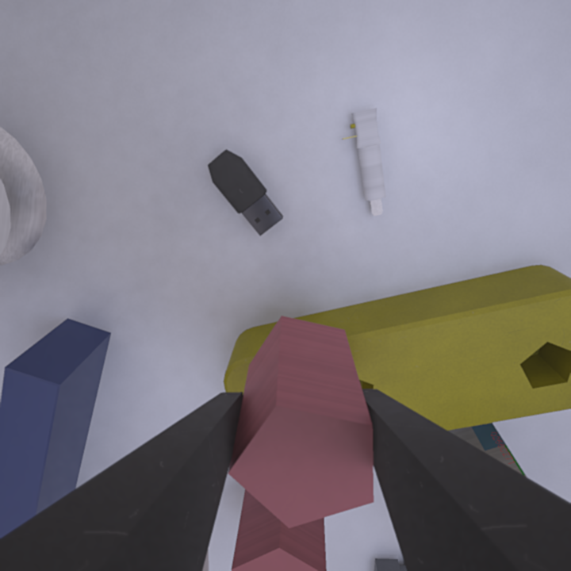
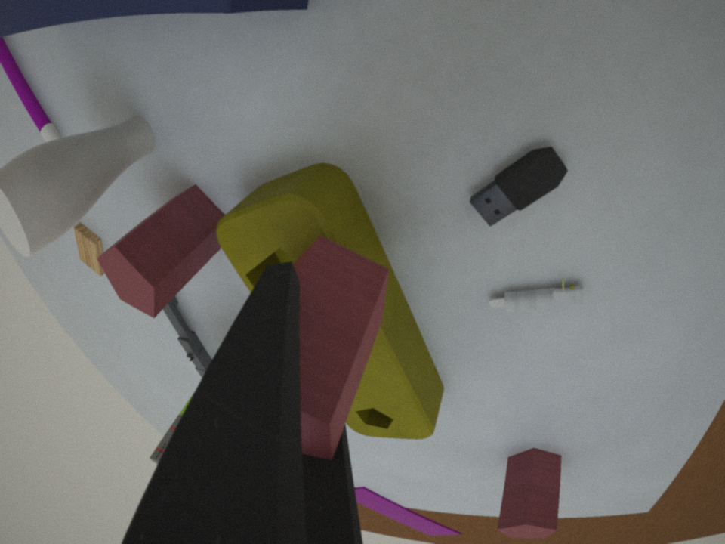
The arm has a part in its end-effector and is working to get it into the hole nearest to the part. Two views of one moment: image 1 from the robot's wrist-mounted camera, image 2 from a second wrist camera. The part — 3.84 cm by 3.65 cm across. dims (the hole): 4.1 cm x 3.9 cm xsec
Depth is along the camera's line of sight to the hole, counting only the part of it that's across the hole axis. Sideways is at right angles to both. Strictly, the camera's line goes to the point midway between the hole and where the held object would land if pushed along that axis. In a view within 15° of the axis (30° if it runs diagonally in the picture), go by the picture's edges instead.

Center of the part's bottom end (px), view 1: [302, 361]
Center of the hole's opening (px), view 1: [326, 408]
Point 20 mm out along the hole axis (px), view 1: [329, 443]
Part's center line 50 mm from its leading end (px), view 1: [307, 456]
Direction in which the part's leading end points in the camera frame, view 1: [0.01, -0.32, 0.95]
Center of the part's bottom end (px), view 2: [338, 284]
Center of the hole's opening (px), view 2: [292, 294]
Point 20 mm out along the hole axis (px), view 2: [267, 329]
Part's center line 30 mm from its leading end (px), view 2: [305, 352]
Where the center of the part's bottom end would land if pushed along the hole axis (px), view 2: [342, 277]
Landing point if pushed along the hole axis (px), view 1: [302, 356]

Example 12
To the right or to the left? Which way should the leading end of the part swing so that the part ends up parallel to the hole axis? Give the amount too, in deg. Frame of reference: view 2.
Right, 3°

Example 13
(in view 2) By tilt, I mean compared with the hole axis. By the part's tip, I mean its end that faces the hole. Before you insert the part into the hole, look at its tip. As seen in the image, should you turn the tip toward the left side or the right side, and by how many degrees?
The right side, 3 degrees

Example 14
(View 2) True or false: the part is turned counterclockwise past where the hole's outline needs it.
True

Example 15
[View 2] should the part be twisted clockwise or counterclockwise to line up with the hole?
clockwise

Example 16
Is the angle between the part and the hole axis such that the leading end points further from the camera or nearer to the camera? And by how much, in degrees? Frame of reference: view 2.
Nearer, 1°

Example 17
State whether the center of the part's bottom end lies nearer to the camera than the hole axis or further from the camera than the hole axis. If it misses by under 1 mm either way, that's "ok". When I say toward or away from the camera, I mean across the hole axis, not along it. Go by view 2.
Nearer

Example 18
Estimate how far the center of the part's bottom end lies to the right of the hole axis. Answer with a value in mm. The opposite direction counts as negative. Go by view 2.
12.4
